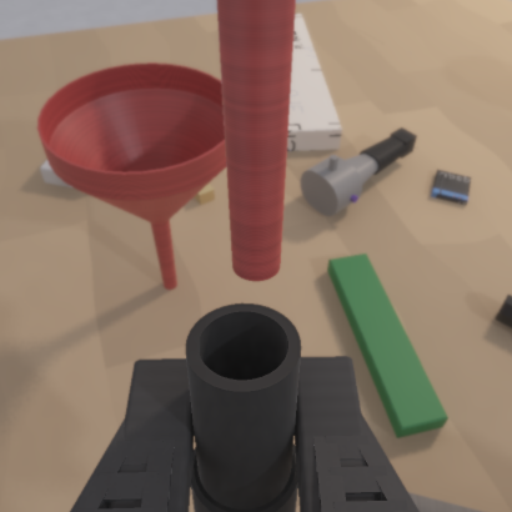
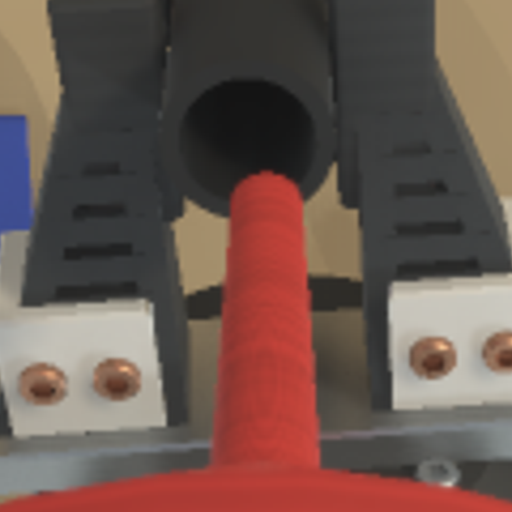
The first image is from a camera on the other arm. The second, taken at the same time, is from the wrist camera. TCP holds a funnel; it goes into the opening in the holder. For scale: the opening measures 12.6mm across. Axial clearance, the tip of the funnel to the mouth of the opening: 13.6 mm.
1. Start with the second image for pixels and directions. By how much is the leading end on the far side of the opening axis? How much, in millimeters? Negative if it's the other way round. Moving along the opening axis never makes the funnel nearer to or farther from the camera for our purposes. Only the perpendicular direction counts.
-0.8
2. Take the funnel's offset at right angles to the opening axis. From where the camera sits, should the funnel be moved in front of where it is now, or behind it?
behind
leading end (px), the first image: (256, 265)
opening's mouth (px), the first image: (243, 343)
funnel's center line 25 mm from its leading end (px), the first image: (256, 69)
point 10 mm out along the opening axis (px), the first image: (243, 290)
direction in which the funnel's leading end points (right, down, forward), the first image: [-0.02, 0.81, 0.58]
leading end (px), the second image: (266, 205)
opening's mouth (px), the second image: (247, 142)
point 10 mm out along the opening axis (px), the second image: (247, 194)
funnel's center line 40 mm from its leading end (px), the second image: (265, 495)
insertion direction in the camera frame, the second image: [-0.05, -0.58, 0.81]
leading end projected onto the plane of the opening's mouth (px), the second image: (266, 134)
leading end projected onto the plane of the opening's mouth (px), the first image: (255, 339)
